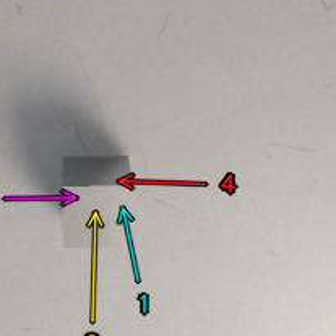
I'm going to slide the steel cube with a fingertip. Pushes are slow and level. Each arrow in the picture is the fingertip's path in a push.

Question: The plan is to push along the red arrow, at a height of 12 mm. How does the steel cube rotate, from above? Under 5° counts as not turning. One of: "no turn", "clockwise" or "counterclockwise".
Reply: counterclockwise
